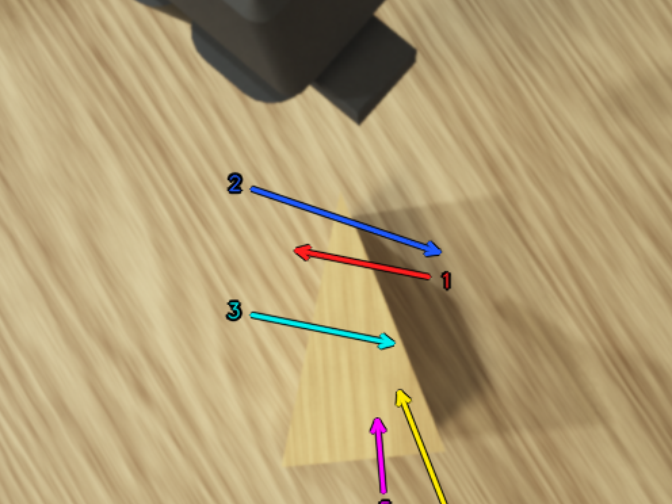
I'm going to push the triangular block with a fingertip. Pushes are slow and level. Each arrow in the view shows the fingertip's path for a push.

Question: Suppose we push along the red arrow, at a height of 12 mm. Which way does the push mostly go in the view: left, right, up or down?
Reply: left

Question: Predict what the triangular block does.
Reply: It slides, and turns counterclockwise by about 30° (seen from above).
